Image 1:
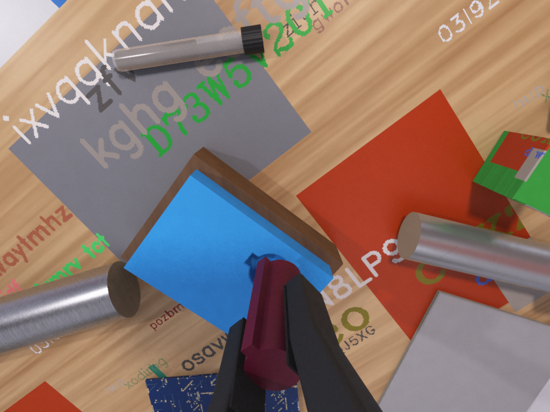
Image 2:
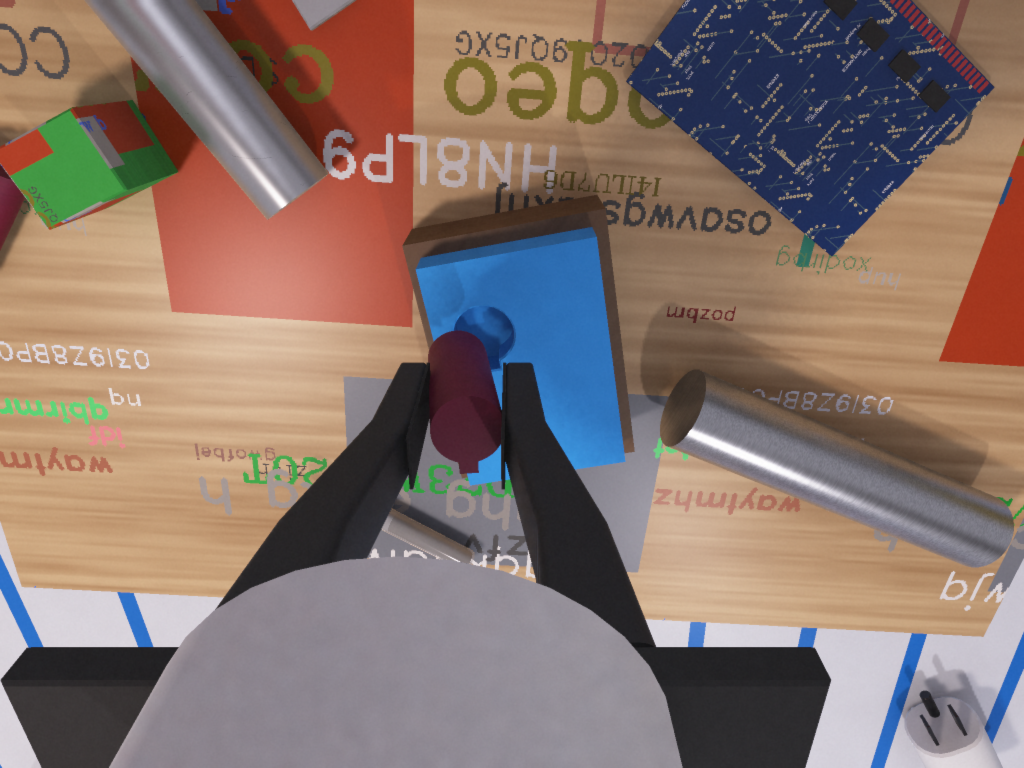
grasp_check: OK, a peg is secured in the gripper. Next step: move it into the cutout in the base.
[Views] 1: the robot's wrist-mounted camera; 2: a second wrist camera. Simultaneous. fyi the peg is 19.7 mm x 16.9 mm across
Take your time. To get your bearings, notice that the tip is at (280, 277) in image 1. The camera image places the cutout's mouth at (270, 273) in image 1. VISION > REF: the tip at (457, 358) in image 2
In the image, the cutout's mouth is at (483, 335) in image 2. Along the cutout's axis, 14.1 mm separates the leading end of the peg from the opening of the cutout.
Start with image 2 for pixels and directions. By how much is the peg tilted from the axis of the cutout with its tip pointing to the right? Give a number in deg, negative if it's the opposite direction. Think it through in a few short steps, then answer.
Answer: Tip at (457, 358)
30 mm back along its center line: (463, 402)
If it were straight, that would be at (448, 407)
The difference has a component of 14.2 px to the right
At about 4.07 px/mm, that's 14.2 / 4.07 = 3.5 mm
Its rear end leans asin(3.5 / 30) = 7° that way, so its tip points to the left
So: -7
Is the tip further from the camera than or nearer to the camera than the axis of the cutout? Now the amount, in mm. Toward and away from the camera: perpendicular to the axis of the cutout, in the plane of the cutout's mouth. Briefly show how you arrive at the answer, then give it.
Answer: Image 2: tip at (457, 358), cutout at (483, 335)
Image 1: tip at (280, 277), cutout at (270, 273)
Let g be the gap along the axis, d the offset away from image 2's camera, and s the offset to the right in image 2
s ≈ -6.7 mm
In image 2 it looks 7.4 mm out along the axis: 0.38 g + 0.93 d + 0.04 s = 7.4
In image 1 it looks 1.5 mm out along the axis: 0.47 g - 0.73 d + 0.5 s = 1.5
Solving: g = 14.1 mm, d = 2.5 mm
So: further, 2.5 mm
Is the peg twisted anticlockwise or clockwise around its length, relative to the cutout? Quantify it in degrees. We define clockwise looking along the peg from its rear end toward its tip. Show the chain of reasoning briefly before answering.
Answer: Across its tip, its midline runs from (428, 359) to (486, 357)
Matched to the cutout, that would run from (428, 364) to (486, 352)
So it's rolled about 10° clockwise
So: clockwise, 10°
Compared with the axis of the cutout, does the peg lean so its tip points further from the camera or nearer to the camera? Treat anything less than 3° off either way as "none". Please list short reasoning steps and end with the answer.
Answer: Tip at (457, 358)
30 mm back along its center line: (463, 402)
If it were straight, that would be at (448, 407)
The difference has a component of 7.3 px nearer to the camera
At about 3.58 px/mm, that's 7.3 / 3.58 = 2.0 mm
Its rear end leans asin(2.0 / 30) = 4° that way, so its tip points further from the camera
So: further
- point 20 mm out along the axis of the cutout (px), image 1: (269, 297)
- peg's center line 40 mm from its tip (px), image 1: (274, 355)
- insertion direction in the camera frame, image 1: [0.00, -0.30, 0.95]
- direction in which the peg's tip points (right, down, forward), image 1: [0.06, -0.41, 0.91]
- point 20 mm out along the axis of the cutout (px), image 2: (481, 362)
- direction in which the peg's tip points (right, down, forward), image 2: [-0.13, -0.39, 0.91]
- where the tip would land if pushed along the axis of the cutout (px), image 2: (460, 339)
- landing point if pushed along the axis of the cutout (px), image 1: (279, 261)
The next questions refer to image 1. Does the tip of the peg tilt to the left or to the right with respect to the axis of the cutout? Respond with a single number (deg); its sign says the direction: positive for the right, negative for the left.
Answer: 3
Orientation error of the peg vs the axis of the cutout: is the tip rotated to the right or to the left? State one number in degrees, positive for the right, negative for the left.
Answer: 3
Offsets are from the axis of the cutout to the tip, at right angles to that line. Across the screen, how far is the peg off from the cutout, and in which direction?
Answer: 4.2 mm to the right
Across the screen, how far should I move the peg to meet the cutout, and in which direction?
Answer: 4.2 mm to the left
